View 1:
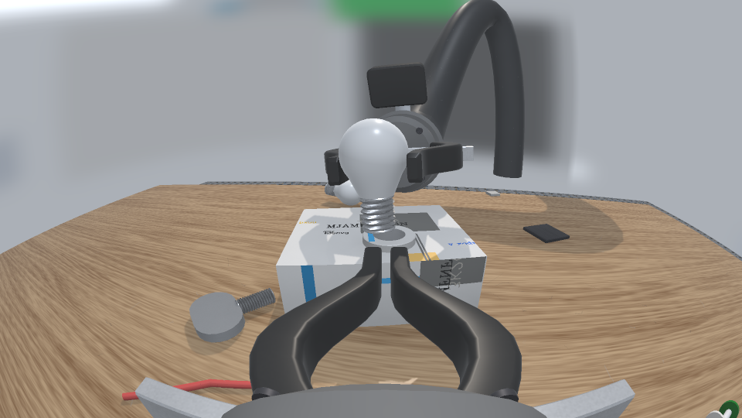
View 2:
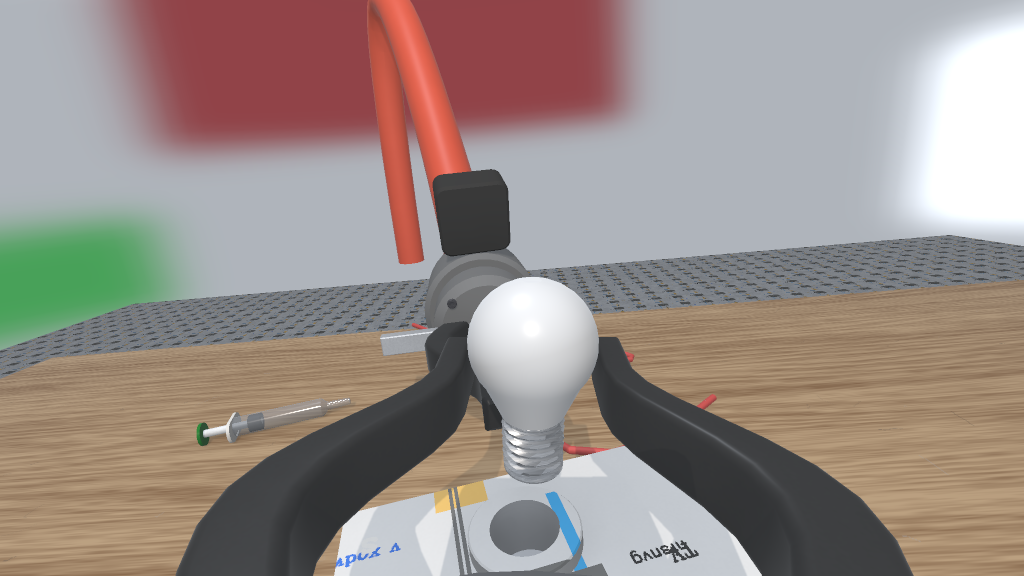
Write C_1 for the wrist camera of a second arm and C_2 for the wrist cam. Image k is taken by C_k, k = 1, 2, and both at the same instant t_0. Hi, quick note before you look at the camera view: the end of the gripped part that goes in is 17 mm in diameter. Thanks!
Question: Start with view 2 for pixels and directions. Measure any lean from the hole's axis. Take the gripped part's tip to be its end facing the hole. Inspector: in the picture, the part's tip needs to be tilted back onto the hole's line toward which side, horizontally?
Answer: Right
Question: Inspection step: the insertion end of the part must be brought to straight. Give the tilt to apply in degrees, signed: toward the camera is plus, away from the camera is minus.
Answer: 2°
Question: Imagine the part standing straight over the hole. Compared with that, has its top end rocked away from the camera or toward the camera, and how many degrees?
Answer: Toward the camera, 2 degrees.
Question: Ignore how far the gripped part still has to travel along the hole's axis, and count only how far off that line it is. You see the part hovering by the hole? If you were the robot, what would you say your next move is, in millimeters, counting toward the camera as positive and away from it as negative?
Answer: +13.0 mm
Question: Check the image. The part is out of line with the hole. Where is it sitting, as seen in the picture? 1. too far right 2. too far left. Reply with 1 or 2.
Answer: 1
